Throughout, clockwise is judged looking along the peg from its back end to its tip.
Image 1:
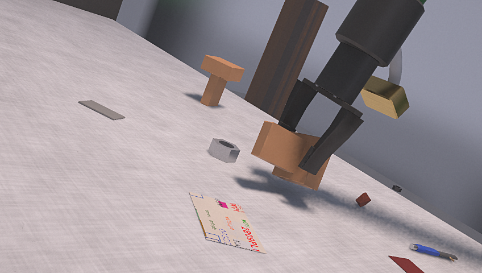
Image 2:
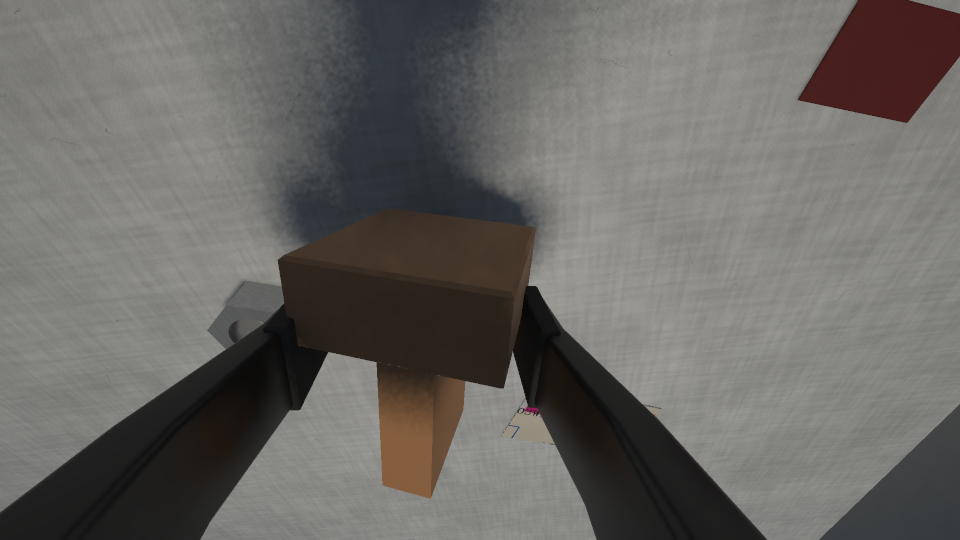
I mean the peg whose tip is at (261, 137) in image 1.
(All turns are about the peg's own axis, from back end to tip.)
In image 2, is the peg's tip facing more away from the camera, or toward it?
away
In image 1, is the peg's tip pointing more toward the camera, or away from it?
toward
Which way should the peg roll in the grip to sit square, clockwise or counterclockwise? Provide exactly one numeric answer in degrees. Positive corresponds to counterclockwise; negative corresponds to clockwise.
+18
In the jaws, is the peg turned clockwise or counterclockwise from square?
clockwise
